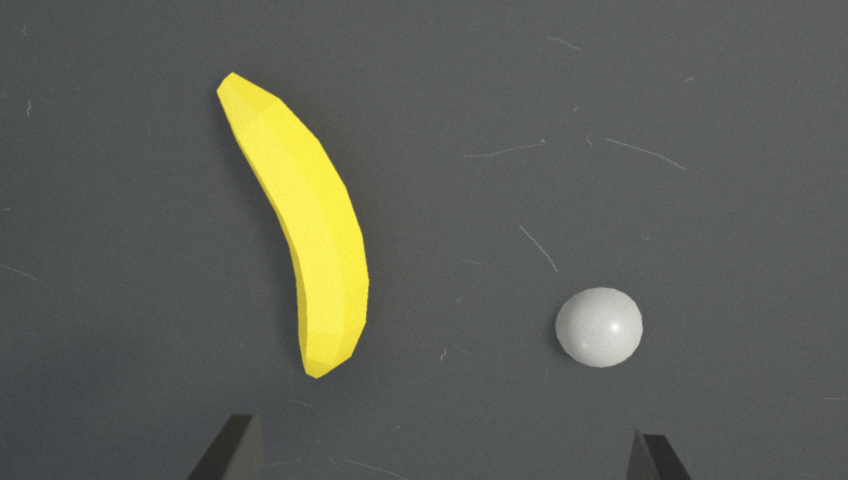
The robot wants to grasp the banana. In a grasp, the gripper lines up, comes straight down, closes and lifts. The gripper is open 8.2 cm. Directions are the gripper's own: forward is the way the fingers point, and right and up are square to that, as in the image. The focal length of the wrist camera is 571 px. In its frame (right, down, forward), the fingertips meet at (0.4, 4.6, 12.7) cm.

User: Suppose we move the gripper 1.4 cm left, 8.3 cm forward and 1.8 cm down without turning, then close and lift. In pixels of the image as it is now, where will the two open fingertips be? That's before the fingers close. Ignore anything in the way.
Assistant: (301, 314) and (522, 323)

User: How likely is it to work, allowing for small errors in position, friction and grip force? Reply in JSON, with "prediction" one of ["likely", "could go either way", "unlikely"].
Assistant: {"prediction": "could go either way"}

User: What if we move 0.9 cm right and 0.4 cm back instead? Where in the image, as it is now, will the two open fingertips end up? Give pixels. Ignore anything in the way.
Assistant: (296, 449) and (677, 469)

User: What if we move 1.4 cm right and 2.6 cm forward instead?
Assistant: (346, 368) and (658, 381)

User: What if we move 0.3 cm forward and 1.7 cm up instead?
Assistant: (259, 366) and (638, 382)
